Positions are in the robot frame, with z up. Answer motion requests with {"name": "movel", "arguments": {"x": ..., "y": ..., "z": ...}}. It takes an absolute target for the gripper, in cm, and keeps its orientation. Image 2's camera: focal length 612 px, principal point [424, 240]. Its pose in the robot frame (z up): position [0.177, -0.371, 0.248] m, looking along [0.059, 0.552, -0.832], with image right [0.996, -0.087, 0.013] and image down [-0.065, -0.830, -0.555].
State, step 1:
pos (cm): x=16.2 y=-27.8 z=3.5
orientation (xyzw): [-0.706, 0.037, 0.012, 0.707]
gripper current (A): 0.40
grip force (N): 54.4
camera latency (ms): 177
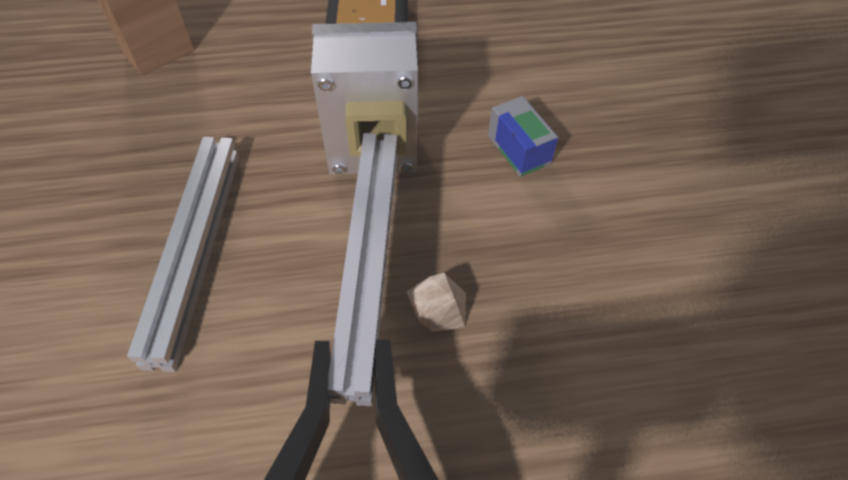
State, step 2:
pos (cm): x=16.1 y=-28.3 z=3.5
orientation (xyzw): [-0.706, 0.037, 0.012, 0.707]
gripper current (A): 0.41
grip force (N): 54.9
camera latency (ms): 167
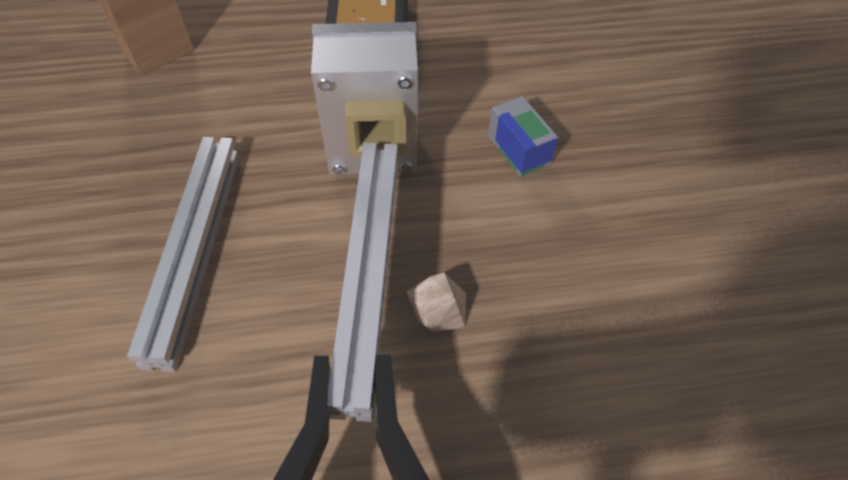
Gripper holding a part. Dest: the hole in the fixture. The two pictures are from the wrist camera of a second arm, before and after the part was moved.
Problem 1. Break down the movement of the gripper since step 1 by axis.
x=-0.1 y=-0.5 z=0.0

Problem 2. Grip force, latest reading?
54.9 N
